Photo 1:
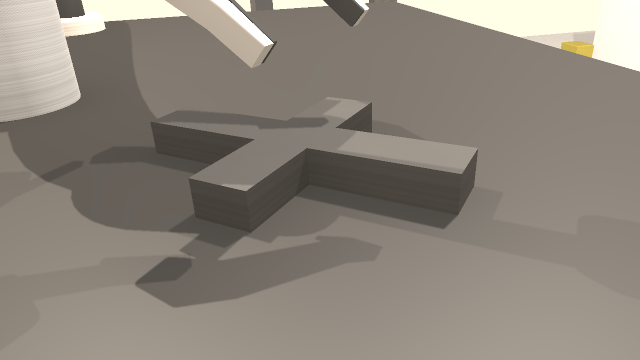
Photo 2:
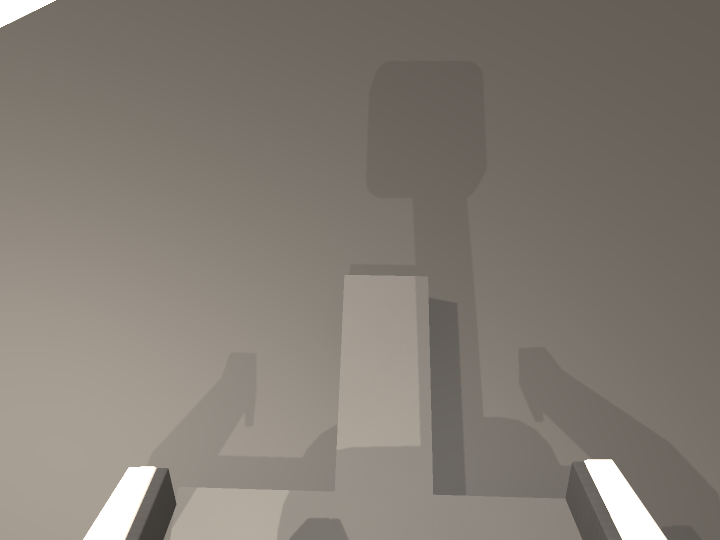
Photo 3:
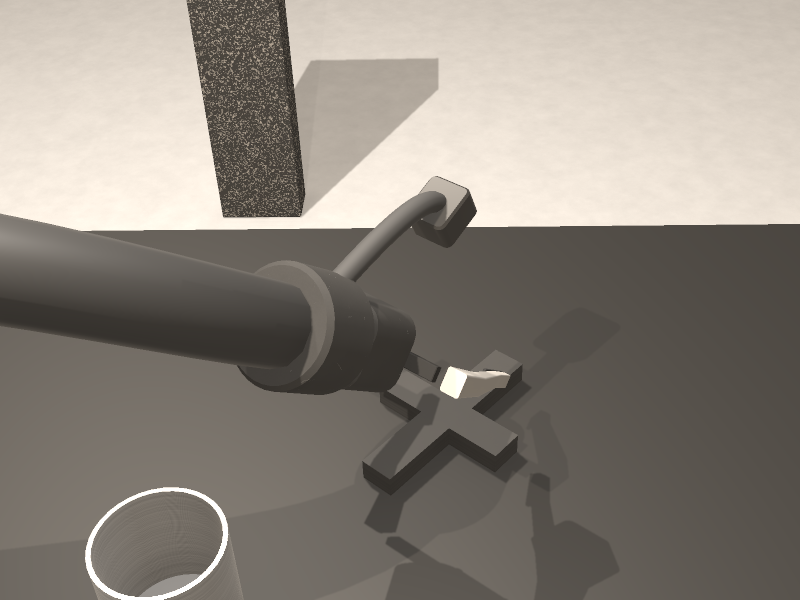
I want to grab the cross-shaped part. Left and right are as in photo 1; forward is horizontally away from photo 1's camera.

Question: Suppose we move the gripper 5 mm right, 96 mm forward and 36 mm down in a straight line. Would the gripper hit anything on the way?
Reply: No
